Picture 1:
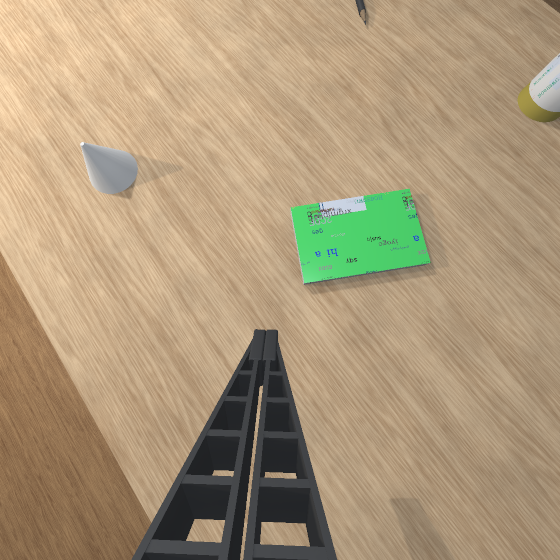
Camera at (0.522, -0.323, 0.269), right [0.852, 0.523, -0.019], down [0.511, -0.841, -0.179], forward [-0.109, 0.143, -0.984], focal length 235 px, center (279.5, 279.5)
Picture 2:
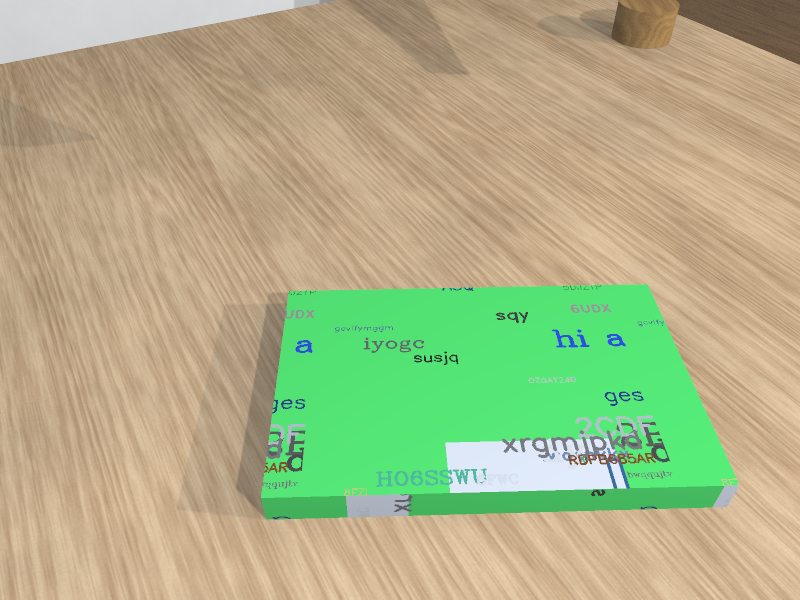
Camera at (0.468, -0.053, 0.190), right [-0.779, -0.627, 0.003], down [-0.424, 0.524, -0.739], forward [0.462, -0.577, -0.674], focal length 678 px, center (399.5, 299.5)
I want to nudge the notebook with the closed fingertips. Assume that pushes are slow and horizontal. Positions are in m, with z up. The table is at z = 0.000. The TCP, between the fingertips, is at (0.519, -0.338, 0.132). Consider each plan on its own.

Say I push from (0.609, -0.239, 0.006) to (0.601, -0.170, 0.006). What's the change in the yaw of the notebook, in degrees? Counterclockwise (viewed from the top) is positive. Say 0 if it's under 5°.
21

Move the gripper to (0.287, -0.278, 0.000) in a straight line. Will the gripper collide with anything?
Yes

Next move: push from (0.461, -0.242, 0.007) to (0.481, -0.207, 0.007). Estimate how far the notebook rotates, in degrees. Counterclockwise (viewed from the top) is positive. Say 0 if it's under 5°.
-9

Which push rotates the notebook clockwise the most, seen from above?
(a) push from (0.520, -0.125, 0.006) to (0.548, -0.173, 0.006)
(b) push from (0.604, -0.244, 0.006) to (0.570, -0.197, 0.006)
(a)

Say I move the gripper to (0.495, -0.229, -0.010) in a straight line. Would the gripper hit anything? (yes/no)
yes
